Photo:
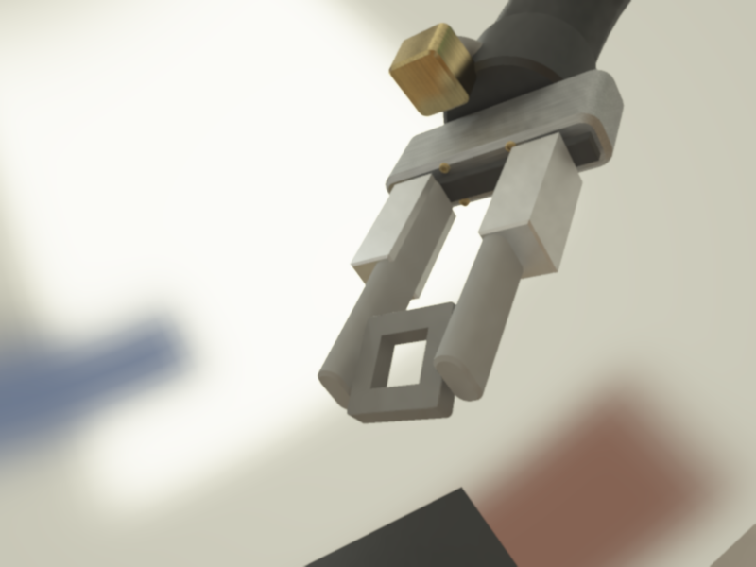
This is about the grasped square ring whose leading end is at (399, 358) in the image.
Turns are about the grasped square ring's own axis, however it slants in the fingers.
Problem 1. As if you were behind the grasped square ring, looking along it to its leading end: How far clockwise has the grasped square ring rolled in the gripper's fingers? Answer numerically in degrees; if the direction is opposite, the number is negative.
0
